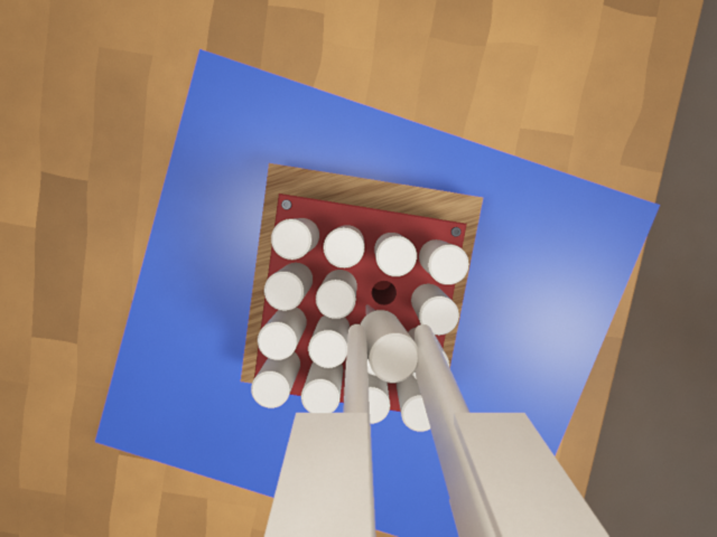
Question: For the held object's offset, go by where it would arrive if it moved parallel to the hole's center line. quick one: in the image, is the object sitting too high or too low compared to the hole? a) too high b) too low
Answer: b
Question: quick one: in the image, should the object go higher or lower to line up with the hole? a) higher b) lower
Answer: a
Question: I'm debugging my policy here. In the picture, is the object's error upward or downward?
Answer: Downward
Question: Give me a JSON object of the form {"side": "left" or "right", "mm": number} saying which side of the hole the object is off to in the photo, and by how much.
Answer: {"side": "left", "mm": 9.2}
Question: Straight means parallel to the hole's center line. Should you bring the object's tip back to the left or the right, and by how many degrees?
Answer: The right, 6.2°
